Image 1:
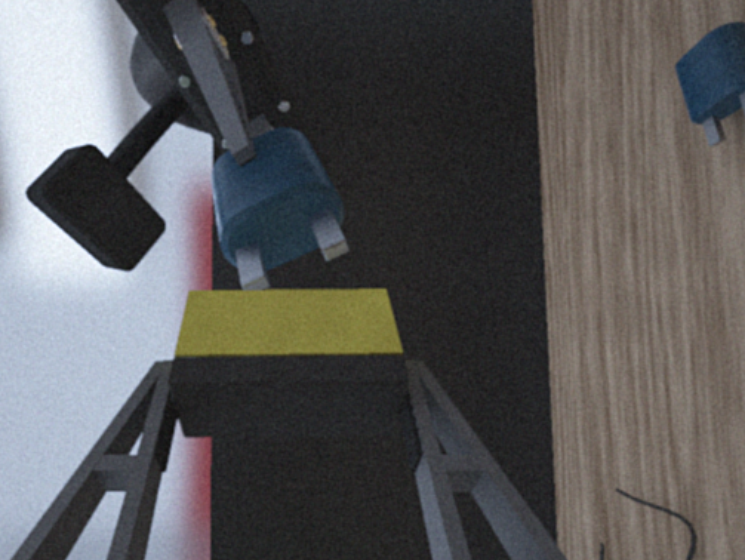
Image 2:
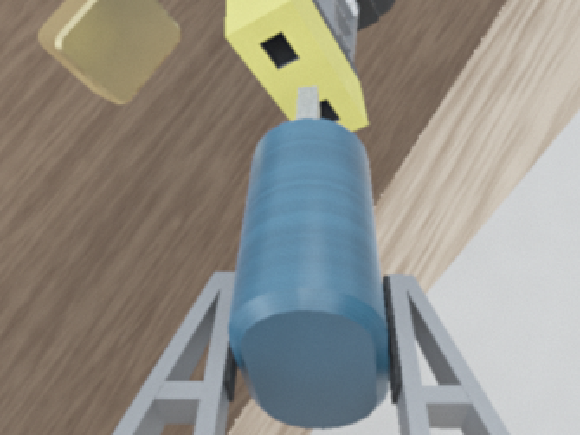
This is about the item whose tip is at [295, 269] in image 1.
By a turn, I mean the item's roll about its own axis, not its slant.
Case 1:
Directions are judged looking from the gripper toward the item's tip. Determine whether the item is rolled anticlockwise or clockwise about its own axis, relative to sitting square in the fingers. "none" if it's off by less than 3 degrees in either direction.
Anticlockwise

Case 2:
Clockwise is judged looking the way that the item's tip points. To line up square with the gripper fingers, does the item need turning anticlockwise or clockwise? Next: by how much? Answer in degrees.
Clockwise, 6.6 degrees

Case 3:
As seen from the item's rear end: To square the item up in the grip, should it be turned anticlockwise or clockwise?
Clockwise

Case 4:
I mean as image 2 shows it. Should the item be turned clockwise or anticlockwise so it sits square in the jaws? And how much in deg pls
Clockwise, 6.6 degrees
